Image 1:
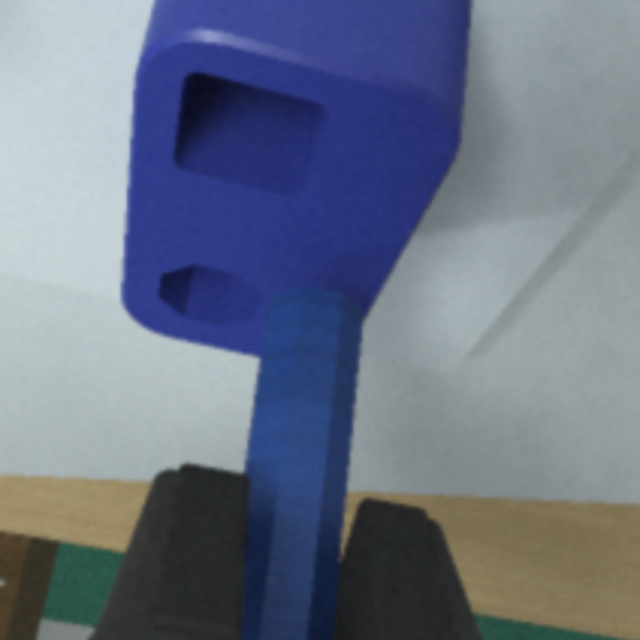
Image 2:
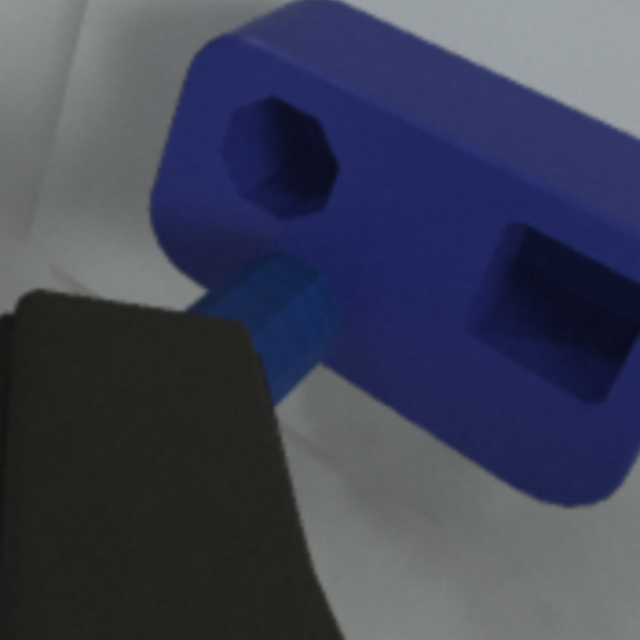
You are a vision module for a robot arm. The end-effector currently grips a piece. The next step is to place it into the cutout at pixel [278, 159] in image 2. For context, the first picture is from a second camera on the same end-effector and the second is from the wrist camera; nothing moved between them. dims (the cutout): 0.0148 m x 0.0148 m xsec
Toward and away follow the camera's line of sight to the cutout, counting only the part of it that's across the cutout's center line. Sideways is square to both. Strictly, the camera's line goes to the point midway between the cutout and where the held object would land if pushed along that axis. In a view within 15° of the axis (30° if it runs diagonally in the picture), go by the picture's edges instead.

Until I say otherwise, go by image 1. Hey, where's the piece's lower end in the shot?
(314, 314)
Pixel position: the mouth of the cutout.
(209, 297)
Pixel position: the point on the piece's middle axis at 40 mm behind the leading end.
(280, 599)
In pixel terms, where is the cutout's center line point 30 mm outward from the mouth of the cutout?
(172, 488)
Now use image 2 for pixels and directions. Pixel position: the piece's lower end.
(289, 304)
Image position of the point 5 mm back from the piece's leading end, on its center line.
(268, 322)
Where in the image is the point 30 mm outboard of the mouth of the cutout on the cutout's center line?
(141, 254)
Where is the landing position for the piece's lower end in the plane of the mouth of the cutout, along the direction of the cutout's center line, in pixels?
(304, 290)
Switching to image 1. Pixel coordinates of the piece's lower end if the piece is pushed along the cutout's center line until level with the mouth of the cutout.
(317, 288)
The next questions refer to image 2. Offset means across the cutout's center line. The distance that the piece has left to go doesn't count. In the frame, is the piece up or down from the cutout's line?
It's down from the line in the frame.
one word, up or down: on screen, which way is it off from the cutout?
down
